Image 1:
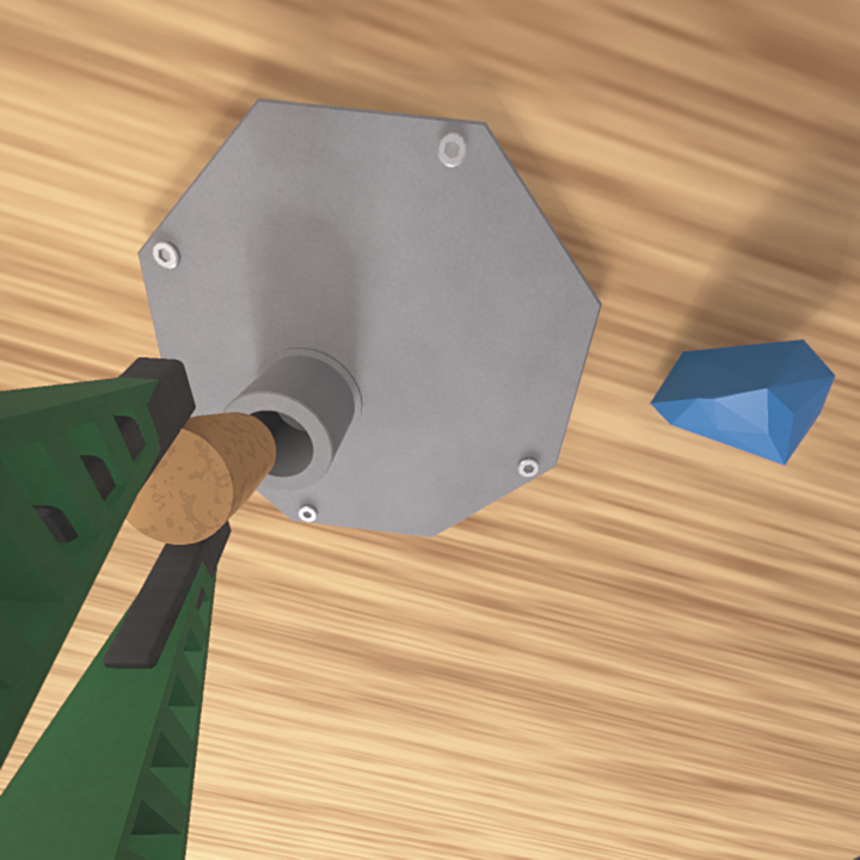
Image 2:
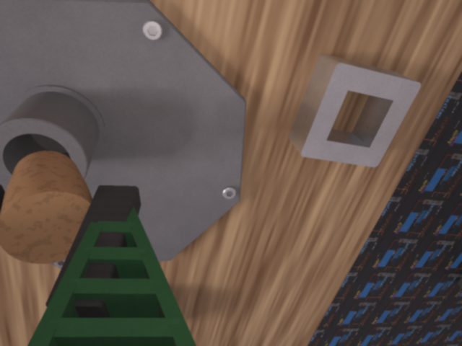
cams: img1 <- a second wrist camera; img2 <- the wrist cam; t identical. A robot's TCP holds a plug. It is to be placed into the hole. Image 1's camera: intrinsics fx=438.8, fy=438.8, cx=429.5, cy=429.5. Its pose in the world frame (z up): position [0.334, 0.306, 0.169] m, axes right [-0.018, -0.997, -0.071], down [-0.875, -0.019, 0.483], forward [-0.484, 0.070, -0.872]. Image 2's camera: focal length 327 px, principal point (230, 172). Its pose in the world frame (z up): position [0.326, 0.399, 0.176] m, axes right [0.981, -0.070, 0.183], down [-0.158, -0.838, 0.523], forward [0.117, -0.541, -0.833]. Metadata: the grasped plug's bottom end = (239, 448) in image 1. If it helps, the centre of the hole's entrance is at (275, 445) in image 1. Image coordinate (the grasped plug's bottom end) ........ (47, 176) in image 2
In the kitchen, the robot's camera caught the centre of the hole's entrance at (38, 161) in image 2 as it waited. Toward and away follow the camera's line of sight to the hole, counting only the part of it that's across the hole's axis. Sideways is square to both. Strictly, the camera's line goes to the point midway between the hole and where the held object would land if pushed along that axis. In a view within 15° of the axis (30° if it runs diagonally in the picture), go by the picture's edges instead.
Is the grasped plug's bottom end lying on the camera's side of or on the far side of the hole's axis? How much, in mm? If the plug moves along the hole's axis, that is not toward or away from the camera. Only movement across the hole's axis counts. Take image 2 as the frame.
5.6 mm to the camera's side
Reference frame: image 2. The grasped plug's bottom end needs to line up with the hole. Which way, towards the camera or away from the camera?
Away
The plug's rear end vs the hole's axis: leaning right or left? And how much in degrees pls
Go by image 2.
14 degrees right
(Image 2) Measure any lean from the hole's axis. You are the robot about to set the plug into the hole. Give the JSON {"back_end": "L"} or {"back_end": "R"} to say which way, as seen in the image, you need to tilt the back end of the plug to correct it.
{"back_end": "L"}
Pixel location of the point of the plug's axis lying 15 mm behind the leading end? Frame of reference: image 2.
(50, 207)
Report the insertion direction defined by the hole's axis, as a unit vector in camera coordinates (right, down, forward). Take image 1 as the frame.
[0.07, -0.48, 0.87]
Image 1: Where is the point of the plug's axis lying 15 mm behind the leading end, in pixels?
(200, 470)
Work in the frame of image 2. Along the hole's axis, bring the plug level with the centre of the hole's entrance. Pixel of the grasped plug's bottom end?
(59, 154)
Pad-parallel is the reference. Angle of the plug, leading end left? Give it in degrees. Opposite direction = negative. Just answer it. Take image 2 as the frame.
+25
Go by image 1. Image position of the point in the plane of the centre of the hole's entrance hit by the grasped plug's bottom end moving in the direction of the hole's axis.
(263, 420)
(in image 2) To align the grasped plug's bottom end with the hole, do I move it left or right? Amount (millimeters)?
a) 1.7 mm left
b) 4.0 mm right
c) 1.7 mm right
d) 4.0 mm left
d
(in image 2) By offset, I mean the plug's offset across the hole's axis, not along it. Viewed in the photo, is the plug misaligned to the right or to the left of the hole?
Right
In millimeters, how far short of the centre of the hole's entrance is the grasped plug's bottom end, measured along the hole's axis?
12.9 mm
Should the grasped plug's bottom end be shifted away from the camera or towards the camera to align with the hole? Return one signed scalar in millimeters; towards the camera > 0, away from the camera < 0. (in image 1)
-4.0
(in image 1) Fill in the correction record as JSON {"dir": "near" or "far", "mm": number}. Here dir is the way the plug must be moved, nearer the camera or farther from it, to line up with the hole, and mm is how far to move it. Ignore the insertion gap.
{"dir": "far", "mm": 4.0}
